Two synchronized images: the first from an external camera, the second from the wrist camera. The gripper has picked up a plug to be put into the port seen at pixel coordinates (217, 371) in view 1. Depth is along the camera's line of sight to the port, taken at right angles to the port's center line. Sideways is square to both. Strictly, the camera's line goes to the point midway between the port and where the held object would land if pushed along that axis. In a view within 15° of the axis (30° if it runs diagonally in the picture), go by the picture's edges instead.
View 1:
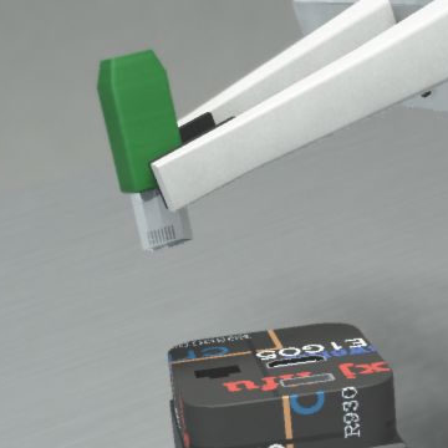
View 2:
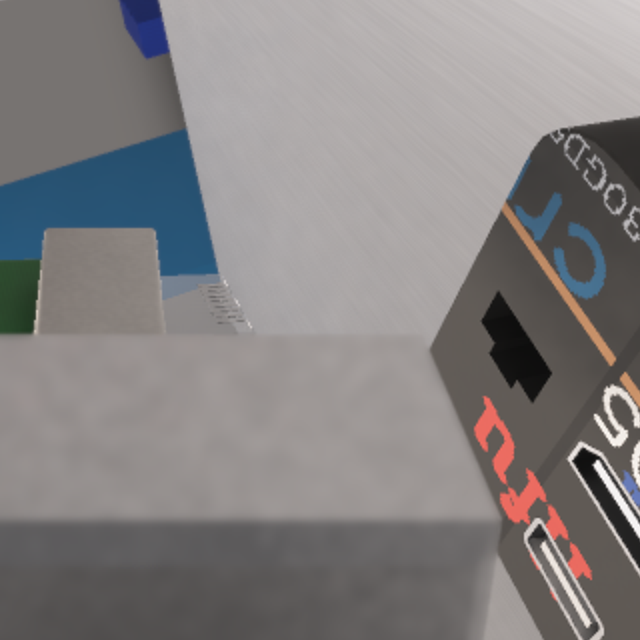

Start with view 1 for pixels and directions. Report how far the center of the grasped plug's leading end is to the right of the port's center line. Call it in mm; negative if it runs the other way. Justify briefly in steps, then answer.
Leading end at [168, 244], port at [217, 371]
Gap along the axis ≈ 34.9 mm
Pushed straight in, it lands at [183, 374]
Its miss has a component of 34.1 px left
Scale that way ≈ 3.78 px/mm
Offset = 34.1 / 3.78 = 9.0 mm
Answer: -9.0

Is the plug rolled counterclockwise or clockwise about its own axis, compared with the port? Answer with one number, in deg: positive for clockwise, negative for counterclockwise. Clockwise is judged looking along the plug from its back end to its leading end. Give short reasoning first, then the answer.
Across its leading end, its midline runs from [147, 250] to [188, 238]
Matched to the port, that would run from [146, 249] to [190, 239]
So it's rolled about 20° counterclockwise
Answer: -20

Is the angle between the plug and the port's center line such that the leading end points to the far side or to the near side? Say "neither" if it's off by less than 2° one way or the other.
Near side

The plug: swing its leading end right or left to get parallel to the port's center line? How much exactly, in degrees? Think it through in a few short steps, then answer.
Leading end at [168, 244]
30 mm back along its center line: [142, 126]
If it were straight, that would be at [154, 125]
The difference has a component of 12.7 px left
At about 4.01 px/mm, that's 12.7 / 4.01 = 3.2 mm
Its back end leans asin(3.2 / 30) = 6° that way, so its leading end points right
Answer: Left, 6°

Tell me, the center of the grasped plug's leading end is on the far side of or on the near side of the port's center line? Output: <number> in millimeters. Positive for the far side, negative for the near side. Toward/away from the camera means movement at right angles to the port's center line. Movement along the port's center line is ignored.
+1.3

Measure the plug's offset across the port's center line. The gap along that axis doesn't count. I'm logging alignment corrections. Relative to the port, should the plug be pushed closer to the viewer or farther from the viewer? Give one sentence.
It should be pushed closer to the viewer.
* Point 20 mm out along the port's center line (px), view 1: [209, 298]
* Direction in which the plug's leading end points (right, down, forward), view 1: [0.22, 0.93, 0.29]
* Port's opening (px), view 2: [514, 346]
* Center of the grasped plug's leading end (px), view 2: [234, 325]
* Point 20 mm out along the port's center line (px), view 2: [373, 376]
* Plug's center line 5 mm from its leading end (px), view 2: [194, 327]
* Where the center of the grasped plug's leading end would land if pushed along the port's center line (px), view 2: [481, 277]

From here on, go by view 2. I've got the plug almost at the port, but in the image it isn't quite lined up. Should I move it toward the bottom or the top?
bottom

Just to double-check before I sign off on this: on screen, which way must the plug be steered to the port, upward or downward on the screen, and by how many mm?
Downward, 8.8 mm
